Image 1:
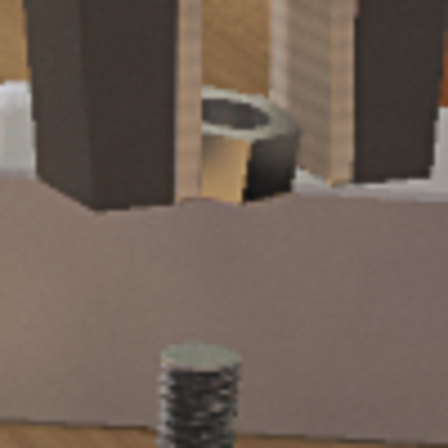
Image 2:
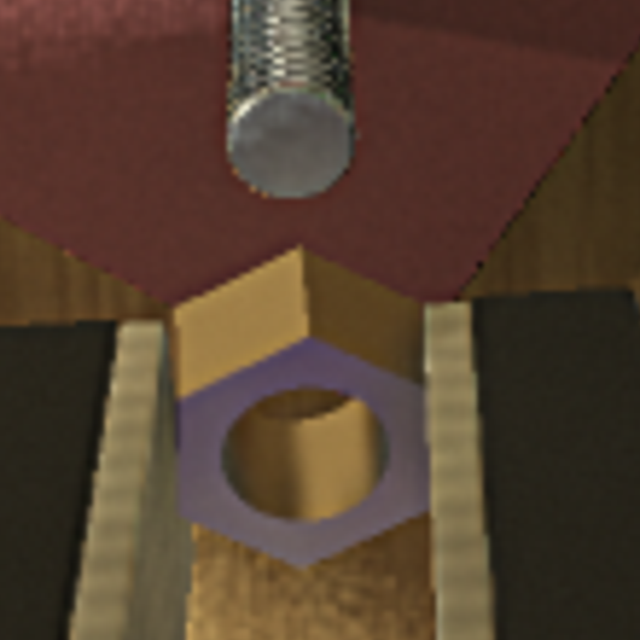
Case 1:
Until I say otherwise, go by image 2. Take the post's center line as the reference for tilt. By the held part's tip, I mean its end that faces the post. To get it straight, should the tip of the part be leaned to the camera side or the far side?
Lean it 5° to the far side.

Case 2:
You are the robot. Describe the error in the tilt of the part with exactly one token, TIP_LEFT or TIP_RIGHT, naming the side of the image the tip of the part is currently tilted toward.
TIP_LEFT

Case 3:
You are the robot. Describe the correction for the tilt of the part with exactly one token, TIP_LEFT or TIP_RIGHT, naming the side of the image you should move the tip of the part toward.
TIP_RIGHT

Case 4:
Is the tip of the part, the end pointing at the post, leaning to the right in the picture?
No

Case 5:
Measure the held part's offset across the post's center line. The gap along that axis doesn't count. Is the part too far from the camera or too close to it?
Too far from the camera, by 1 mm.

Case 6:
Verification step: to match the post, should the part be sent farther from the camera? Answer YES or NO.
NO

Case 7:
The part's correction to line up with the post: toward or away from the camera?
Toward
